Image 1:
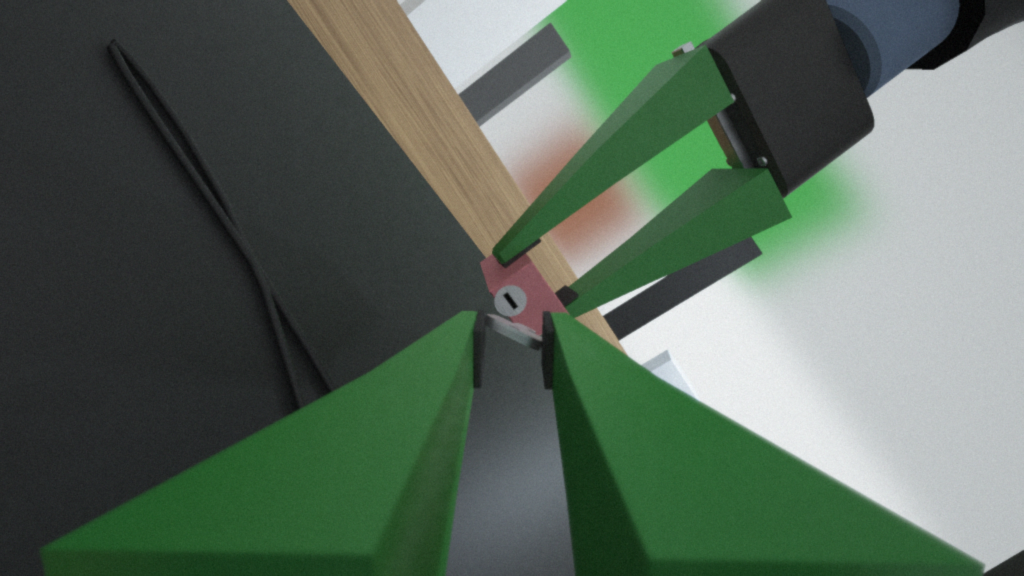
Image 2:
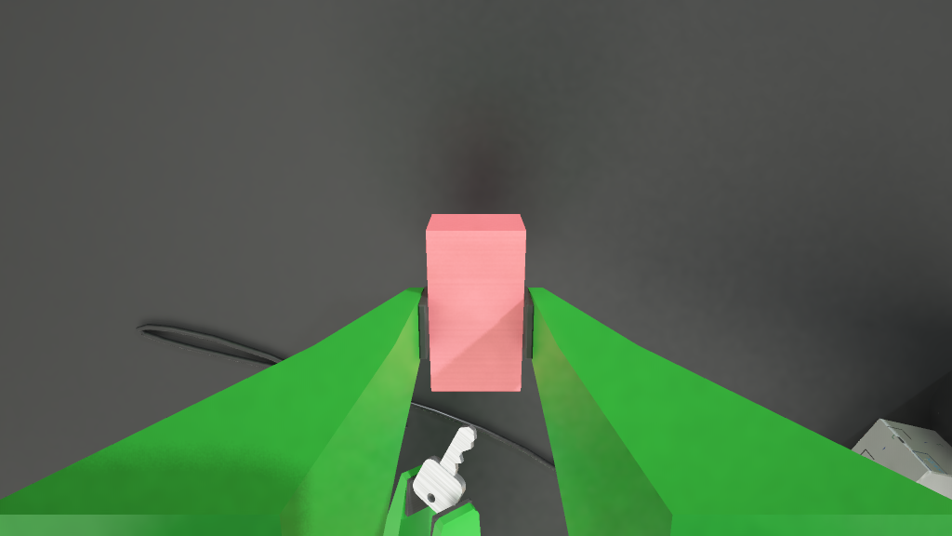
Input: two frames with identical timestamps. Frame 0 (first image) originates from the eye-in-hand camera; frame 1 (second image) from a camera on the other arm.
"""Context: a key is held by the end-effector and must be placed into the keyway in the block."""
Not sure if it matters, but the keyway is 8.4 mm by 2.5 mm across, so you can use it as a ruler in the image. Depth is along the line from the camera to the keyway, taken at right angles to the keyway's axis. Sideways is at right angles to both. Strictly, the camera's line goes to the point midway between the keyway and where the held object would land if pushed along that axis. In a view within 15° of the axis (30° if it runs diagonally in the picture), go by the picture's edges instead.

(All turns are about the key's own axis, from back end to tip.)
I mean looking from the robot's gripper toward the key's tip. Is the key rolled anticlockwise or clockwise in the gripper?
clockwise
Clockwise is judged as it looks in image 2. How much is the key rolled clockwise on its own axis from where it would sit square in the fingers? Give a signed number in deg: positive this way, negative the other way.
-25
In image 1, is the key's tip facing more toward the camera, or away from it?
away
